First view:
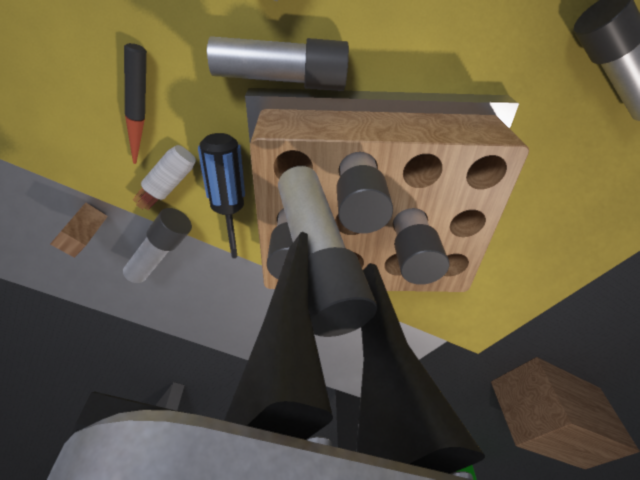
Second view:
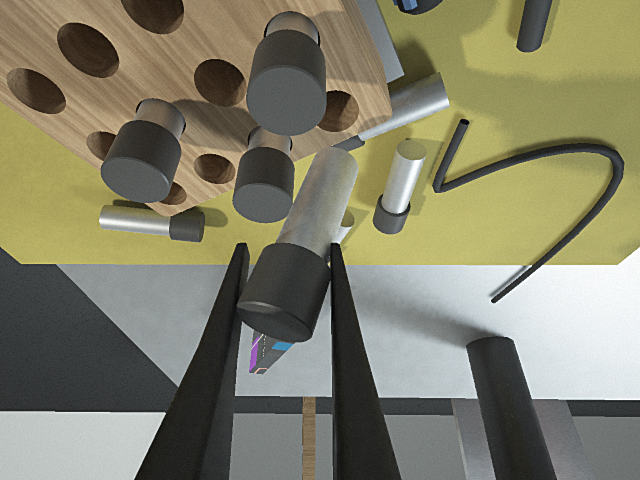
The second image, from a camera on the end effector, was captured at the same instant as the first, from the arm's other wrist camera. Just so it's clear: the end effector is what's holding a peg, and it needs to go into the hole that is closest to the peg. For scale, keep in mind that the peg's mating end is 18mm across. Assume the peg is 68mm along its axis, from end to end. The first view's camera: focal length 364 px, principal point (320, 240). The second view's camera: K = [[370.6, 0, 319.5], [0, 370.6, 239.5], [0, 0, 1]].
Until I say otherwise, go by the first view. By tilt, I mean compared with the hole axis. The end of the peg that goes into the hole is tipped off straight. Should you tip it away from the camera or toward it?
away

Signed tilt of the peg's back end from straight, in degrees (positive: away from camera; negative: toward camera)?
+7°

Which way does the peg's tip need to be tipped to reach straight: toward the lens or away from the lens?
Away from the lens, by 7°.

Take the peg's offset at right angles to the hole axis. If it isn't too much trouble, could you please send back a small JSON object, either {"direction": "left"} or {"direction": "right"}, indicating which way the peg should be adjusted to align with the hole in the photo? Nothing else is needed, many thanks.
{"direction": "left"}

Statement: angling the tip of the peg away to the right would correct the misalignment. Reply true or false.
true

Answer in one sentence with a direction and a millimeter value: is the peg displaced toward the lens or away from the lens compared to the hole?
It is displaced 6.5 mm toward the lens.

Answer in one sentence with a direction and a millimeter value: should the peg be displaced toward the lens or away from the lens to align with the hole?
It should be displaced 6.5 mm away from the lens.

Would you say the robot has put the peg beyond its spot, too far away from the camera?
No
